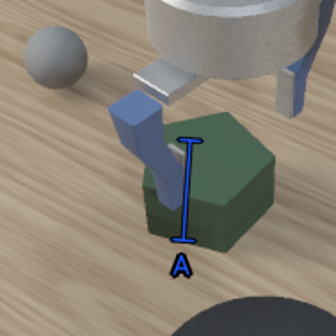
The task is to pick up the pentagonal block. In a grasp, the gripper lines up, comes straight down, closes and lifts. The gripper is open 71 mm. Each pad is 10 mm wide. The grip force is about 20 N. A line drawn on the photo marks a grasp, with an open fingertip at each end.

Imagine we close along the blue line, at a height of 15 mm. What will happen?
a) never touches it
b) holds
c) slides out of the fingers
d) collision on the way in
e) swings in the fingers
b
